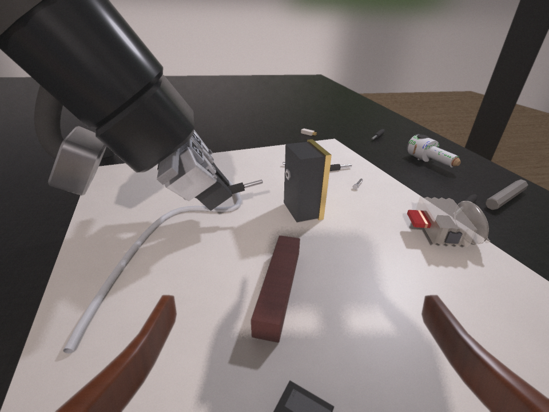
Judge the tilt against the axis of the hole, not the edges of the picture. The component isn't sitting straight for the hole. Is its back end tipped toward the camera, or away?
Away
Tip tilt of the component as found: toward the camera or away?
As found, the tip is tilted 8.8° toward the camera.
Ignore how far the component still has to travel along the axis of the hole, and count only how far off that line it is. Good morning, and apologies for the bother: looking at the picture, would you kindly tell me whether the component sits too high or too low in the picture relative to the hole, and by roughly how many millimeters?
Too low, by 3 mm
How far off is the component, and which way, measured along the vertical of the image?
3 mm toward the bottom
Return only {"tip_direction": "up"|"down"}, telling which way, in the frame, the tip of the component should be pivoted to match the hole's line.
{"tip_direction": "down"}
